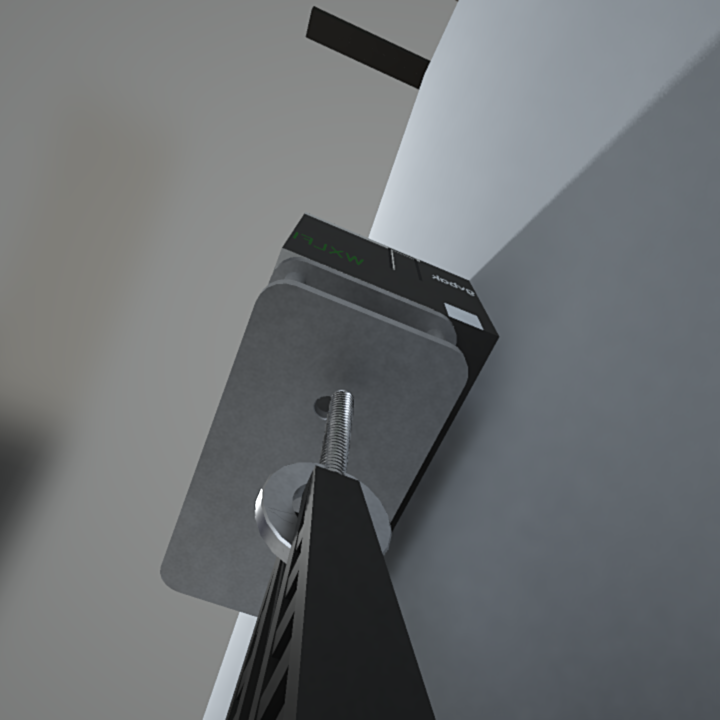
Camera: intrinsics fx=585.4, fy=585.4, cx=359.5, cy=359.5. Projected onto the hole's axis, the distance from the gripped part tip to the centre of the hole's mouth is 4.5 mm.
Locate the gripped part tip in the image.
(342, 399)

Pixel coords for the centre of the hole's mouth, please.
(327, 408)

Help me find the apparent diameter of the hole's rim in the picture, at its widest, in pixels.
25

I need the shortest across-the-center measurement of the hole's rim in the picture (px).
22

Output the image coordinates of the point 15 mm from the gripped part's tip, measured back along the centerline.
(336, 443)

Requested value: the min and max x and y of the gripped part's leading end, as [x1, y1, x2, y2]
[330, 389, 354, 409]

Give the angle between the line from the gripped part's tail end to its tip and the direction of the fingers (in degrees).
4

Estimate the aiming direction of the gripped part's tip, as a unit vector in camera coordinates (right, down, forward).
[0.05, -0.46, 0.89]

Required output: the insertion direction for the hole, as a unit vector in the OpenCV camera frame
[0.02, -0.40, 0.92]

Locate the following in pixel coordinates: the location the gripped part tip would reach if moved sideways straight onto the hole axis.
(325, 418)

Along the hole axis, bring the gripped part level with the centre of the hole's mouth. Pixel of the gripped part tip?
(343, 389)

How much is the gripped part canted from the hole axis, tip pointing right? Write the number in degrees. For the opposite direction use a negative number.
+1

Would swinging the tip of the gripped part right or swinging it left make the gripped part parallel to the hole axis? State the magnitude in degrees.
1° left

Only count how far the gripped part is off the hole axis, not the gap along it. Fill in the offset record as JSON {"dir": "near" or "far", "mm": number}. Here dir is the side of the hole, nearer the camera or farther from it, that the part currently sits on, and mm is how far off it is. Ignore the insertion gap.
{"dir": "near", "mm": 4.8}

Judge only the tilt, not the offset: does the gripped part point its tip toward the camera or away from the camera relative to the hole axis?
toward

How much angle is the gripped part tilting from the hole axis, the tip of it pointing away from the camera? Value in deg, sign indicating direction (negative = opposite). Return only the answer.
-4
